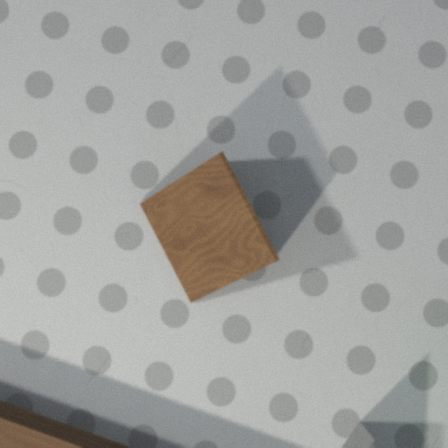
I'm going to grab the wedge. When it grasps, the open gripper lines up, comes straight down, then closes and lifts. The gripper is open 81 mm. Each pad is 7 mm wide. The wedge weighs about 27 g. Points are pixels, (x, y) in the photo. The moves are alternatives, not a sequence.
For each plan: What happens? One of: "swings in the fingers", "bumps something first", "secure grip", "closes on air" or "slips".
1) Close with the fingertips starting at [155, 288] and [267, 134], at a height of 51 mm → closes on air
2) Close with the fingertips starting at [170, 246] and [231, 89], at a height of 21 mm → slips
